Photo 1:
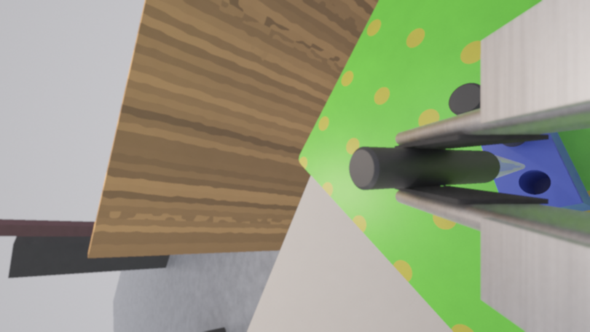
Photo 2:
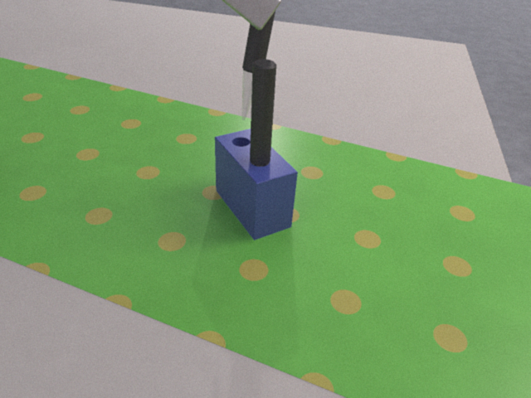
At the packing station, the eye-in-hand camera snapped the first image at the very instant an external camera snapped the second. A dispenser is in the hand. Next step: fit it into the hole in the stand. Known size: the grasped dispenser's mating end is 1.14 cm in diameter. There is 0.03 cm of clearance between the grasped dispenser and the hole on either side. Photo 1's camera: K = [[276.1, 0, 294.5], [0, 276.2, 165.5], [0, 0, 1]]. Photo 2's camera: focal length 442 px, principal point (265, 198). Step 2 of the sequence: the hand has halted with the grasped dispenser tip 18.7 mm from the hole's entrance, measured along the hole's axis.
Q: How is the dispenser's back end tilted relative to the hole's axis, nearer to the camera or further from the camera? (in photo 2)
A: Further
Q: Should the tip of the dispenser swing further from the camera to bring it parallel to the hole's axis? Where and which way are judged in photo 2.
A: Yes
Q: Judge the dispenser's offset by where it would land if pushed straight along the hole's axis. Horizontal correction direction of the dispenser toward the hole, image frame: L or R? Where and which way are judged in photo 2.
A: L
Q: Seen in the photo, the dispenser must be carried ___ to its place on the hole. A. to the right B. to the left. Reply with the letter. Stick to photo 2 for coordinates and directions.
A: B
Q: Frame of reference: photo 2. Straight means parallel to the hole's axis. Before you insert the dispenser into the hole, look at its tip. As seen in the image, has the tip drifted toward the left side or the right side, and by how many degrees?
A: The left side, 9 degrees
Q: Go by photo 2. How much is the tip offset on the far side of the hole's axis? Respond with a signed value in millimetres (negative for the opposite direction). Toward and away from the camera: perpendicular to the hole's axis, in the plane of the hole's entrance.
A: -4.7
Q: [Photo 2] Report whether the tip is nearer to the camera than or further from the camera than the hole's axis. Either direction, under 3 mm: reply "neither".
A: Nearer
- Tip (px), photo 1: (522, 166)
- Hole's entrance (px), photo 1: (534, 182)
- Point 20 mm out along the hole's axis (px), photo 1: (522, 176)
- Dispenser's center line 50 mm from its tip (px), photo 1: (451, 167)
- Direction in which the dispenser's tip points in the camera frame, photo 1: [0.89, -0.01, 0.46]
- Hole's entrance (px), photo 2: (241, 141)
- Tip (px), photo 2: (243, 119)
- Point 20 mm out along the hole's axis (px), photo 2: (241, 114)
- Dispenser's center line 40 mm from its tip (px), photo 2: (255, 53)
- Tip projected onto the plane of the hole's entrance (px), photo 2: (243, 145)
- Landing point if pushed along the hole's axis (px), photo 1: (532, 172)
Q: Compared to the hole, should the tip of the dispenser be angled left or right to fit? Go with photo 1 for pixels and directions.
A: Left.
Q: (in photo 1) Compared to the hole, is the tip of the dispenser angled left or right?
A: Right.
